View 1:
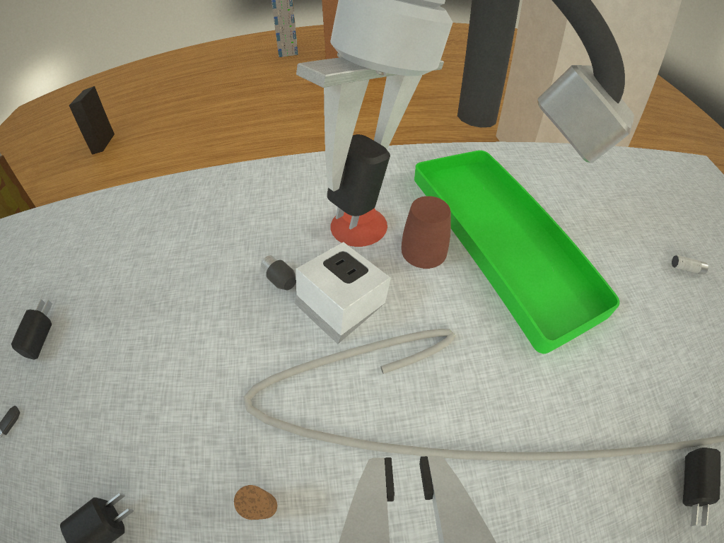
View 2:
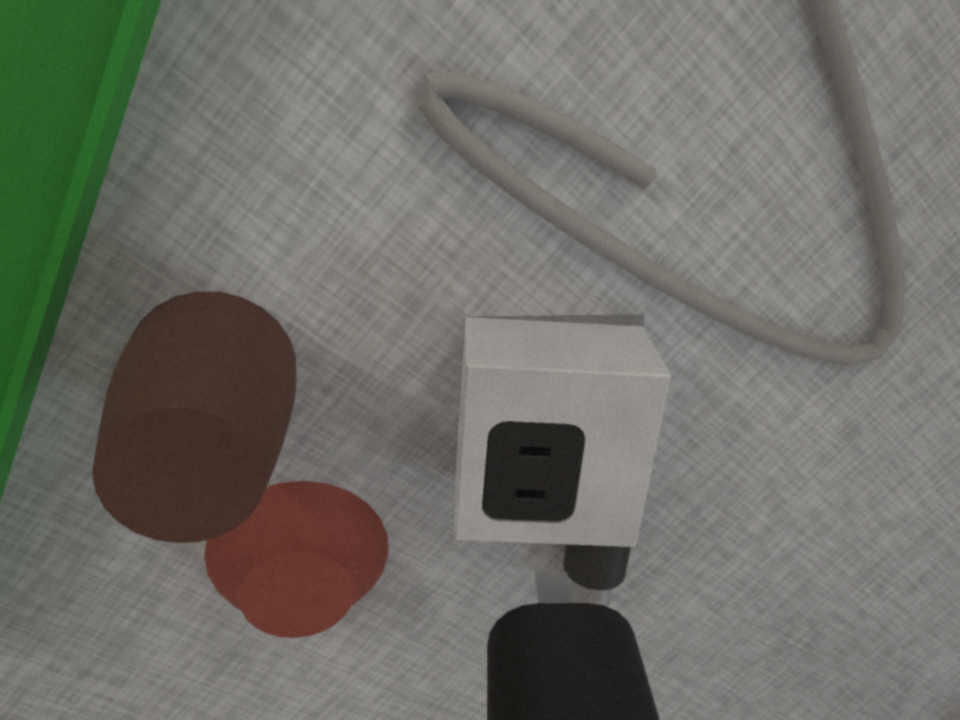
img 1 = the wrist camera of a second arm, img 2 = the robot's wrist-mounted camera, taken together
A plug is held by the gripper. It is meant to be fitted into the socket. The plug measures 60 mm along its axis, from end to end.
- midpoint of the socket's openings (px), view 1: (345, 266)
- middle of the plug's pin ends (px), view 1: (346, 222)
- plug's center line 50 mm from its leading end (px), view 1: (360, 159)
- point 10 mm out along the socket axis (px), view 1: (346, 256)
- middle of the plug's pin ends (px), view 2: (549, 601)
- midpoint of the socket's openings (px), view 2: (532, 474)
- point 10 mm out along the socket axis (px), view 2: (536, 498)
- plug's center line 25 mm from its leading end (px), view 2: (563, 696)
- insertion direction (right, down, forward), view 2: [-0.02, -0.43, 0.90]
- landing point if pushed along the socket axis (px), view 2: (532, 486)
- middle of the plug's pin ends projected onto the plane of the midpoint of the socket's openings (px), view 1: (341, 264)
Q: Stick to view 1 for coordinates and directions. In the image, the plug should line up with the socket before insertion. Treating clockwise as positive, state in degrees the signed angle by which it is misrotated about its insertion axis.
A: -4°
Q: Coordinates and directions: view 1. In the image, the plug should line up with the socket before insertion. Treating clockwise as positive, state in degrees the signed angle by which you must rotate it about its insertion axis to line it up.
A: +4°
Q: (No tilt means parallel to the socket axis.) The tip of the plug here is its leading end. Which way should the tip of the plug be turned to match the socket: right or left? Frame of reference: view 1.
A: Right
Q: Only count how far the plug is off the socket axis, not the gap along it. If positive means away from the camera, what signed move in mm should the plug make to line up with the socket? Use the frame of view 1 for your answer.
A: -2 mm
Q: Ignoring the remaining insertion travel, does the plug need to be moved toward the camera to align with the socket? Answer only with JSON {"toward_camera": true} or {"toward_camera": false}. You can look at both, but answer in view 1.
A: {"toward_camera": true}
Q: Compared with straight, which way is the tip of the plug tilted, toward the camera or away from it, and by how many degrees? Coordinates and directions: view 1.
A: Away from the camera, 3°
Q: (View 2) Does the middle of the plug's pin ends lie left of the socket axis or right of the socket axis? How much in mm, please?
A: left, 1 mm
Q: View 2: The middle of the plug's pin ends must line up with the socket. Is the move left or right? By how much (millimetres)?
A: right, 1 mm
